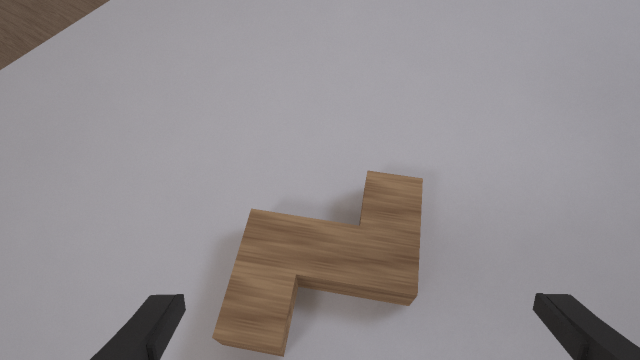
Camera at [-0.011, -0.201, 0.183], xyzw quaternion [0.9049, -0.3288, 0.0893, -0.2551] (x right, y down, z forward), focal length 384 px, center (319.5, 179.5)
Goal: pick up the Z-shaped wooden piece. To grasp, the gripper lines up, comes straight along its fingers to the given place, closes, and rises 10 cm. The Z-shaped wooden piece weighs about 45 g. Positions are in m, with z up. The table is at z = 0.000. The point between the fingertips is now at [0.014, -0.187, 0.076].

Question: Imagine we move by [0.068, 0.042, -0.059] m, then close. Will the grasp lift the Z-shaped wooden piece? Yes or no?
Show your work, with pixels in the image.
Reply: Open fingertips: [297, 178] and [485, 177]
Their height above the table: 0.017 m
Way in: clear.
The fingers overlap it by 0.006 m from their tips.
Width at the pads: 0.028 m
Once gripped, the pads press on it about 5° from head-on.
Weight: about 45 g
Center of mass: [328, 256]
The pads can hold that.
Answer: Yes

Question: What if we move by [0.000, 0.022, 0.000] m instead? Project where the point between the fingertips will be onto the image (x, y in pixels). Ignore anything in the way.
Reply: [309, 243]

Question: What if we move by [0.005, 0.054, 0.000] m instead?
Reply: [259, 165]

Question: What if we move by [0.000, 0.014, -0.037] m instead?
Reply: [325, 297]

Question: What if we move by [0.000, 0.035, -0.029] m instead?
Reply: [288, 247]
